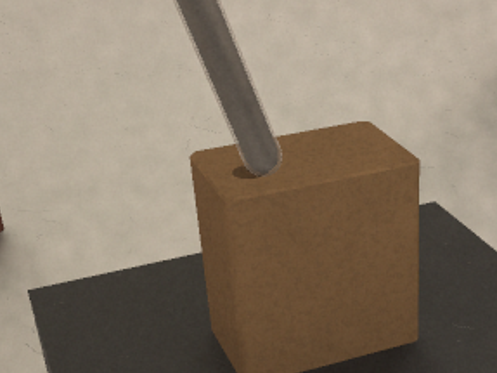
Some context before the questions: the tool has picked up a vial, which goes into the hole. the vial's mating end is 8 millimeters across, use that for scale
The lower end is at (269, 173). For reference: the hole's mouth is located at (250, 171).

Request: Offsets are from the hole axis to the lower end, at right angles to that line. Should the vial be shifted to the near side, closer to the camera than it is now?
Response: No
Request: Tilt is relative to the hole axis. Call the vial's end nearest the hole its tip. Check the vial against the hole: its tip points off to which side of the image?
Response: Right
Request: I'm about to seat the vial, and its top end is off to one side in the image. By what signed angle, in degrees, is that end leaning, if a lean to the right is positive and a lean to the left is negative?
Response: -17°
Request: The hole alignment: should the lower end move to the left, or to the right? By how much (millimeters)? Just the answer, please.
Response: Left, 4 mm
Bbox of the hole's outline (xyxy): [232, 164, 268, 178]
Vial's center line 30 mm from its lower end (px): (211, 34)
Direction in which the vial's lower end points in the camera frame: [0.32, 0.77, 0.55]
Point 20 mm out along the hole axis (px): (242, 88)
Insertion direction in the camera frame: [0.03, 0.85, 0.53]
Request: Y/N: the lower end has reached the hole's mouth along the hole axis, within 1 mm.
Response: No
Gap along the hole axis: 12 mm
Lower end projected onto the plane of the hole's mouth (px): (274, 226)
